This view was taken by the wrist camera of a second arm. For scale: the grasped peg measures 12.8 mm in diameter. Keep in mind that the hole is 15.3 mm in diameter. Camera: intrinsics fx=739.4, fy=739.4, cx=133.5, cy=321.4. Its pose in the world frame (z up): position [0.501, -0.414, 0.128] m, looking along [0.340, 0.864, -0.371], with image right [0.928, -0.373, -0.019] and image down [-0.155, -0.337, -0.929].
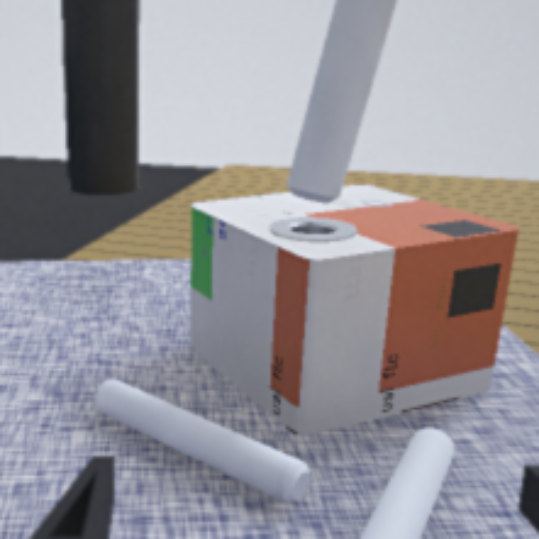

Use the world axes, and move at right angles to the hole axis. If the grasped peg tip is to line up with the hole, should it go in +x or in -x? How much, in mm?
45.6 mm +x
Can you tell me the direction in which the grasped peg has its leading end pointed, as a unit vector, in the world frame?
[-0.22, 0.03, -0.97]
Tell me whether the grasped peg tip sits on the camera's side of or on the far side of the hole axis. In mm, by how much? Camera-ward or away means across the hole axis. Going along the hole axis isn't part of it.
Can't tell exactly from this view: probably between 88.0 mm to the camera's side and 74.0 mm to the camera's side. I'd look again from closer, or from another side.
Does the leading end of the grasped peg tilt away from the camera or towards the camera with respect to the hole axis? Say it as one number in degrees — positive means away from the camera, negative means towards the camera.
-6
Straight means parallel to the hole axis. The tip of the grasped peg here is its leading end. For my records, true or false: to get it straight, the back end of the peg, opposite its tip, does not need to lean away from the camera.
True
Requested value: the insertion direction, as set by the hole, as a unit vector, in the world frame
[0.00, 0.00, -1.00]
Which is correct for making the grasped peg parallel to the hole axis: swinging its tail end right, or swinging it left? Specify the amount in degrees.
11° left
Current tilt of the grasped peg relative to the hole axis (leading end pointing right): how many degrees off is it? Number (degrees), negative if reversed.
-11
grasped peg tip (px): x=310, y=198
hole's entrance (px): x=312, y=227
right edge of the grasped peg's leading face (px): x=329, y=203
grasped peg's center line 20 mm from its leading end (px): x=334, y=113
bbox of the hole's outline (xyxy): [290, 222, 335, 233]
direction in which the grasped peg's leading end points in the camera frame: [-0.20, 0.93, 0.31]
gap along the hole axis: 26.8 mm
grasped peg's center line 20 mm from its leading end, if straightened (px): x=316, y=111
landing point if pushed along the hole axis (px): x=303, y=304
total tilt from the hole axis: 13°
